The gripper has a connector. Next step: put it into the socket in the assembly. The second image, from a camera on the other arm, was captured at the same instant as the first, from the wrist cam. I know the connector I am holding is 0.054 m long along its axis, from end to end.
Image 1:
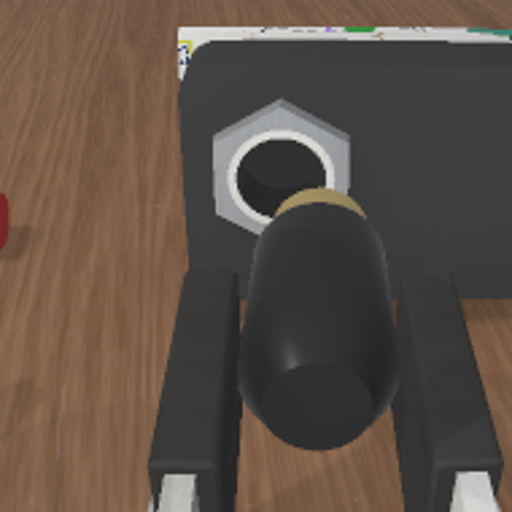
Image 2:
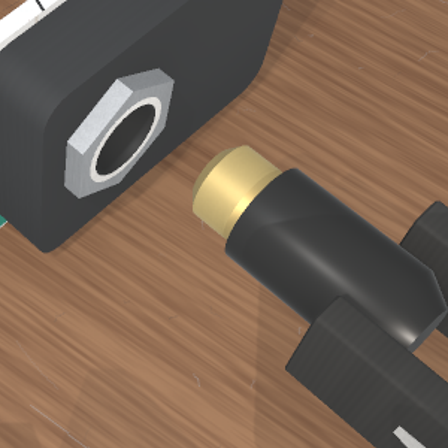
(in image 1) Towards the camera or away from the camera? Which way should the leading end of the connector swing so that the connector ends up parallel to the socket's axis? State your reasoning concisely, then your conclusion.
Leading end at (319, 226)
50 mm back along its center line: (317, 389)
If it were straight, that would be at (328, 407)
The difference has a component of 17.9 px towards the camera
At about 5.56 px/mm, that's 17.9 / 5.56 = 3.2 mm
Its tail end leans asin(3.2 / 50) = 4° that way, so its leading end points away from the camera
Final answer: Towards
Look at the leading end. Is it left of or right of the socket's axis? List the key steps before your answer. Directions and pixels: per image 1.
Leading end at (319, 226), socket at (281, 179)
Gap along the axis ≈ 18.5 mm
Pushed straight in, it lands at (317, 180)
Its miss has a component of 36.4 px right
Scale that way ≈ 4.93 px/mm
Offset = 36.4 / 4.93 = 7.4 mm
Final answer: Right
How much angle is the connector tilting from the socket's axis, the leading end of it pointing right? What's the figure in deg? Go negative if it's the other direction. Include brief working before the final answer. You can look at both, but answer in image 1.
Leading end at (319, 226)
50 mm back along its center line: (317, 389)
If it were straight, that would be at (328, 407)
The difference has a component of 11.2 px left
At about 7.43 px/mm, that's 11.2 / 7.43 = 1.5 mm
Its tail end leans asin(1.5 / 50) = 2° that way, so its leading end points right
Final answer: 2
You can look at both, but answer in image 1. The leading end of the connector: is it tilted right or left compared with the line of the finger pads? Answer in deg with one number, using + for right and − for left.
2
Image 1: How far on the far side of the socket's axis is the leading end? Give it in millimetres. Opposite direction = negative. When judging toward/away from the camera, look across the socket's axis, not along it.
0.4
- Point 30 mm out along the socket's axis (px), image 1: (278, 257)
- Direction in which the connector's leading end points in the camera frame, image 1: [0.03, -0.39, 0.92]
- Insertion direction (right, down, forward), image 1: [0.00, -0.45, 0.89]
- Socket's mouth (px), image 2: (125, 140)
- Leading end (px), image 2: (212, 173)
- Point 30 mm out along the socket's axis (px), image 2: (230, 227)
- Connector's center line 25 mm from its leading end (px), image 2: (303, 245)
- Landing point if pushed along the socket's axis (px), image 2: (149, 122)
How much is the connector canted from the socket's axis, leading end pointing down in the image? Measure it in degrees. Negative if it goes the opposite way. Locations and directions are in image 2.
0
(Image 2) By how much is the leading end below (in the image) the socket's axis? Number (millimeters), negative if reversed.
-6.1
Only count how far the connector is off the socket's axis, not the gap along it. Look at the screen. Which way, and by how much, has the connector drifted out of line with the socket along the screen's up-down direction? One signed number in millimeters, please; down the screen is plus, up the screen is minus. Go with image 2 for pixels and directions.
-6.1 mm
